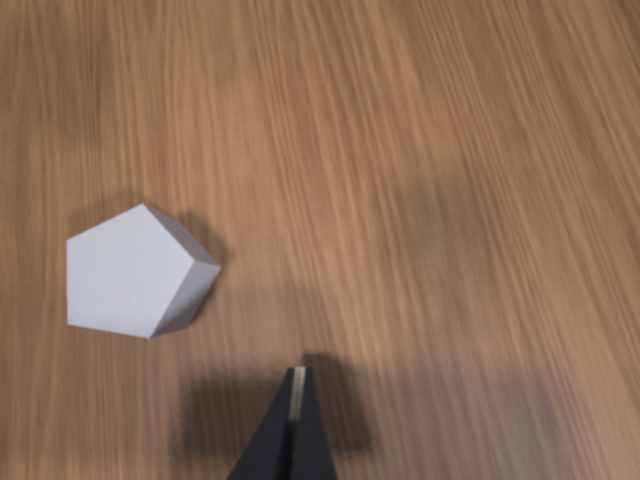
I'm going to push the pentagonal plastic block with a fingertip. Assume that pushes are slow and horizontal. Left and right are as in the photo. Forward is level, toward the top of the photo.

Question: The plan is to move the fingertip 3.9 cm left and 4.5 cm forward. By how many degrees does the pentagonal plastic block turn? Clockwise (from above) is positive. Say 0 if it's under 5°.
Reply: -23
